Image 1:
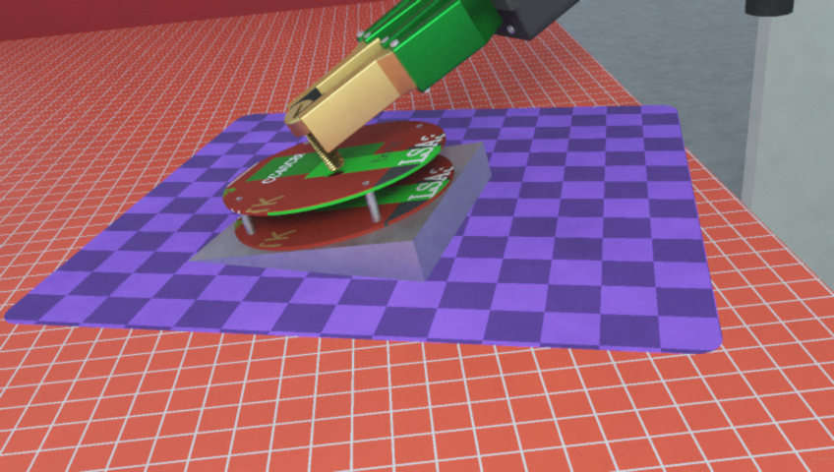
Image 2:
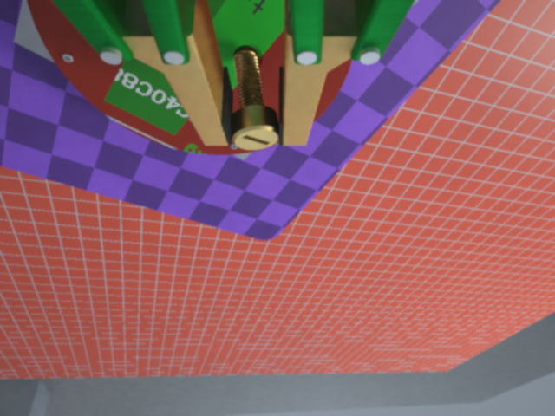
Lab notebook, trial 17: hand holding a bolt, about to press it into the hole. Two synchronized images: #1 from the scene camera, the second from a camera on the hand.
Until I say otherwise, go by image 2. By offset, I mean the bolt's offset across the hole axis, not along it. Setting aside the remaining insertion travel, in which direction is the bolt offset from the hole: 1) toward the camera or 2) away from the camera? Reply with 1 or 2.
1
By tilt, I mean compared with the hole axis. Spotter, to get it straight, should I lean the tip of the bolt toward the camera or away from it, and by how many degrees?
Away from the camera, 17°
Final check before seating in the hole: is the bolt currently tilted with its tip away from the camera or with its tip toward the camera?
It is tilted with its tip 17° toward the camera.
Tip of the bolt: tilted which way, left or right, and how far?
11° to the left
